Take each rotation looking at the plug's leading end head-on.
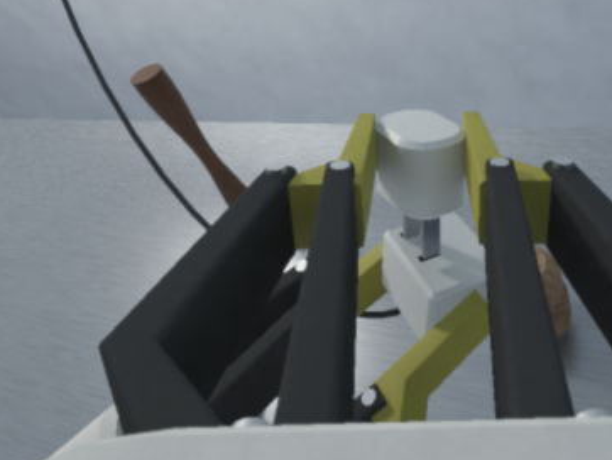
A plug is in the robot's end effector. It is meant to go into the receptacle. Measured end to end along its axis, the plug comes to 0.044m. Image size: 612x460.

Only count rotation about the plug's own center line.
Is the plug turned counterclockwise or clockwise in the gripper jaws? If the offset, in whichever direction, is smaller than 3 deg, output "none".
Clockwise
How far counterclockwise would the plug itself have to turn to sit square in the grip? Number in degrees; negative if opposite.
30
